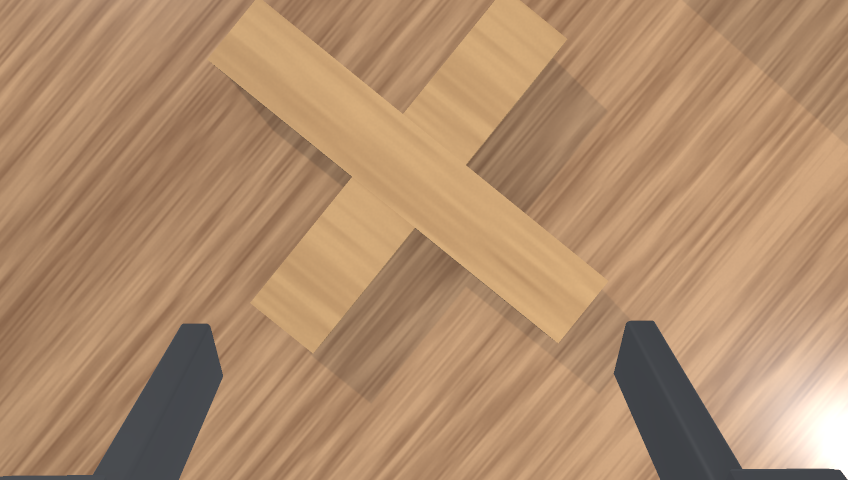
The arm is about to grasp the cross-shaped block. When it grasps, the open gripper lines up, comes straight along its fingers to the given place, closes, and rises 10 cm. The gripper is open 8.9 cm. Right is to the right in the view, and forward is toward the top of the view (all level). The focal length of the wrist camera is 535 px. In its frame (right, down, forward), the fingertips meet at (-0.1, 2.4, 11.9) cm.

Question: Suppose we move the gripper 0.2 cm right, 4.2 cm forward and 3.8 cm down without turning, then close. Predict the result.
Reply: It's held firmly, and lifts cleanly.

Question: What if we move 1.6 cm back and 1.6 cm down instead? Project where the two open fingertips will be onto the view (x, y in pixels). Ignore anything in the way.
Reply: (242, 399) and (594, 397)

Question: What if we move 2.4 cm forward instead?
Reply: (217, 242) and (619, 241)

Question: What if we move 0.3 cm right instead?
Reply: (232, 350) and (634, 348)

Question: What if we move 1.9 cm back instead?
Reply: (217, 437) and (618, 433)

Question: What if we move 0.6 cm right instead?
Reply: (245, 350) and (646, 347)

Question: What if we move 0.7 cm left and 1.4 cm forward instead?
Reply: (186, 286) and (588, 284)
